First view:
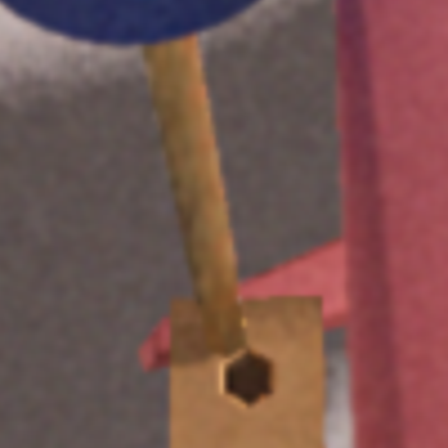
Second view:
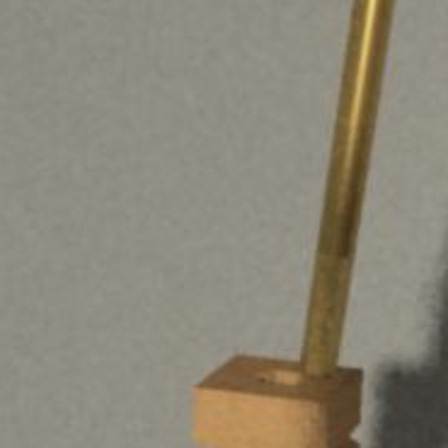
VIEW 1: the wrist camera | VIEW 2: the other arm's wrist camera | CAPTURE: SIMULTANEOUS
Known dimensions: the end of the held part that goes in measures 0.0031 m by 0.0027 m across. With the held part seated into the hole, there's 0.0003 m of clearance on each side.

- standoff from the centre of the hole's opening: 0.3 mm
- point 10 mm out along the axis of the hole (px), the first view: (243, 344)
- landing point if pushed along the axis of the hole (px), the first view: (226, 339)
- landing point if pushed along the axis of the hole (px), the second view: (317, 376)
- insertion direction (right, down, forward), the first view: [0.02, 0.41, 0.91]
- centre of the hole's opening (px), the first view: (247, 377)
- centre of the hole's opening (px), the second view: (280, 377)
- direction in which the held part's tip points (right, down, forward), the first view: [0.05, 0.50, 0.86]
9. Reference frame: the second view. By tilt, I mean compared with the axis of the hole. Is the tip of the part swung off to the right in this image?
No.
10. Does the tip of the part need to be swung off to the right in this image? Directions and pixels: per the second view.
Yes.
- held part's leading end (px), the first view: (226, 338)
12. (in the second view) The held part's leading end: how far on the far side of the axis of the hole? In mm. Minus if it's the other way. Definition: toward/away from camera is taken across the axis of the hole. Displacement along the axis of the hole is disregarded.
0.7
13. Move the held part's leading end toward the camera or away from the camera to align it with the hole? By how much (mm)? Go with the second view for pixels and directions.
toward, 0.7 mm
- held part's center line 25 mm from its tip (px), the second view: (365, 57)
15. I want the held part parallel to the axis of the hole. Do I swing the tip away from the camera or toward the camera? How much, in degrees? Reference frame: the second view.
0°
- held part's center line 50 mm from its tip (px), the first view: (167, 35)
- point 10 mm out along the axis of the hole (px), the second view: (284, 255)
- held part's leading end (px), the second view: (317, 373)
